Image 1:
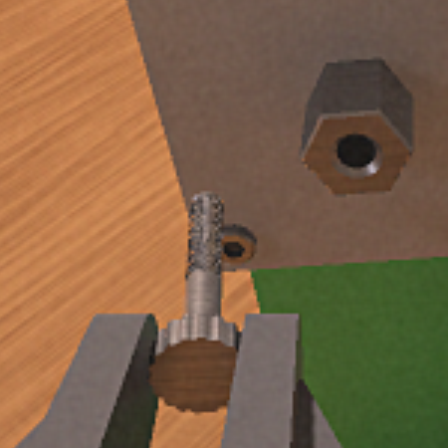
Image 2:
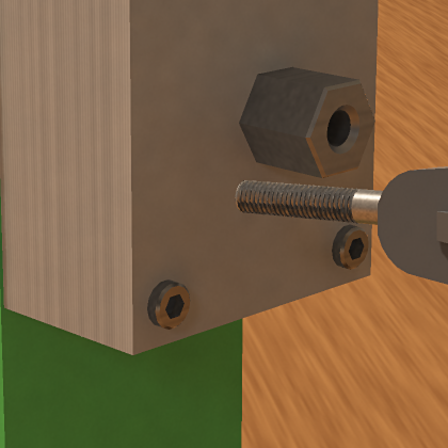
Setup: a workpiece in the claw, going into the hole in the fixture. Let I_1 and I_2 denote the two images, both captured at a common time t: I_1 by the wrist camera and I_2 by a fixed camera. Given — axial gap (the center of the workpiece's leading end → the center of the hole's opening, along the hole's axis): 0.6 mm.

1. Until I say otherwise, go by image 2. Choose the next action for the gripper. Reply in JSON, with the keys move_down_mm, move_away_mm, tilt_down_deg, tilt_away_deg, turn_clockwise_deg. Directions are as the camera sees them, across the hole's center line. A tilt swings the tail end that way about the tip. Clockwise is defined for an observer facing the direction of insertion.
{"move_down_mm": -10.7, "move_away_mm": 16.0, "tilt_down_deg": 8, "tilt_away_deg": -6, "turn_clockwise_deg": 0}
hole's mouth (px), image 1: [356, 156]
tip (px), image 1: [207, 205]
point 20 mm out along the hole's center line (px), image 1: [350, 271]
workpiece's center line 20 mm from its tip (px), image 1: [202, 306]
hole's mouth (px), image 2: [343, 129]
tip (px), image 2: [244, 196]
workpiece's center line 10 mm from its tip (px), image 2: [314, 202]
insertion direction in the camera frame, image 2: [-0.70, -0.19, 0.69]
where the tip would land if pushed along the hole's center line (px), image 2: [240, 195]
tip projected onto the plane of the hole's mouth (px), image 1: [207, 201]
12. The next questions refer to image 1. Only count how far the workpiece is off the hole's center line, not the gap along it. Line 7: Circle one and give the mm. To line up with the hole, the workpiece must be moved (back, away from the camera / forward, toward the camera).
Forward, toward the camera, 10 mm
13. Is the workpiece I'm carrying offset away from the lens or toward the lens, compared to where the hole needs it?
It's offset away from the lens.
